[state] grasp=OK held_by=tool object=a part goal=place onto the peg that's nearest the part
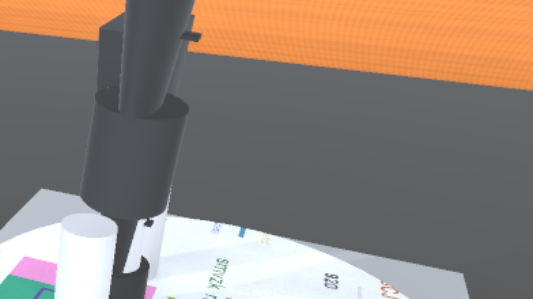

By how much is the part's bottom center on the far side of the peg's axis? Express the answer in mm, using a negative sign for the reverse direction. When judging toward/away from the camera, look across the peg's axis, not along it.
-8

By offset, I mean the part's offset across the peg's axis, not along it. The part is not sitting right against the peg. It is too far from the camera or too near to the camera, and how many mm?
Too near to the camera, by 8 mm.

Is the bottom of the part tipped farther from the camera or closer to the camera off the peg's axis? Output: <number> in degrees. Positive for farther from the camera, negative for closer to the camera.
3

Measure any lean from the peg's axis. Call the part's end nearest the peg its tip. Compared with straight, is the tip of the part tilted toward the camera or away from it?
The tip is tilted 3° away from the camera.

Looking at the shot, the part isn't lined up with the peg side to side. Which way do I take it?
Left

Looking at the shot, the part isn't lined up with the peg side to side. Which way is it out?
Right

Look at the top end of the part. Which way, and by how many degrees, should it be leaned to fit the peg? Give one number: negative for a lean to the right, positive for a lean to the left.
+3°

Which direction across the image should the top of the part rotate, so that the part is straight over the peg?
Left
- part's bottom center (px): (122, 199)
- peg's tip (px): (89, 225)
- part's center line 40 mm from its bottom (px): (160, 7)
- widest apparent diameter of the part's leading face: 88 px
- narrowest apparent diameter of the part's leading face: 39 px
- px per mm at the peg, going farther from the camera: 1.9
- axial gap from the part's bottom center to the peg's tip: 11 mm
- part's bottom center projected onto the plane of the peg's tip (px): (116, 243)
